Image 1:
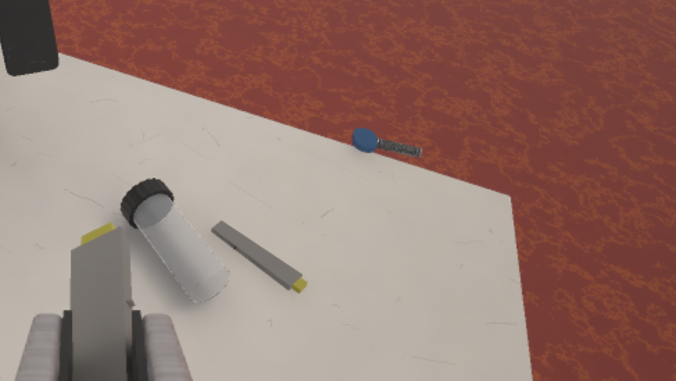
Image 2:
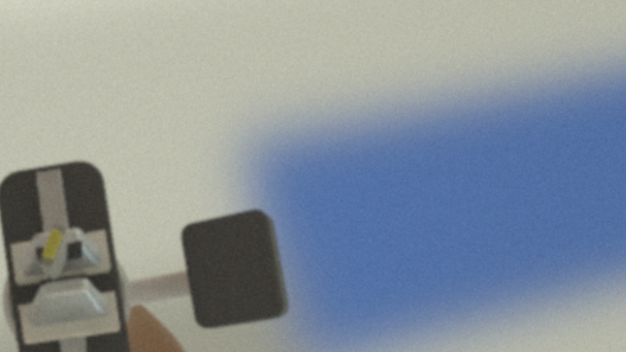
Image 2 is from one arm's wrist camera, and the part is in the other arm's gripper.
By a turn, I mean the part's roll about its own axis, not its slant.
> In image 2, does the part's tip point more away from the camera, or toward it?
toward

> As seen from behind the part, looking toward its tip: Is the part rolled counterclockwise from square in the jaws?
yes

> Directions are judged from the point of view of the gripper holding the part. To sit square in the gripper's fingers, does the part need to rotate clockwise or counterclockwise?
clockwise
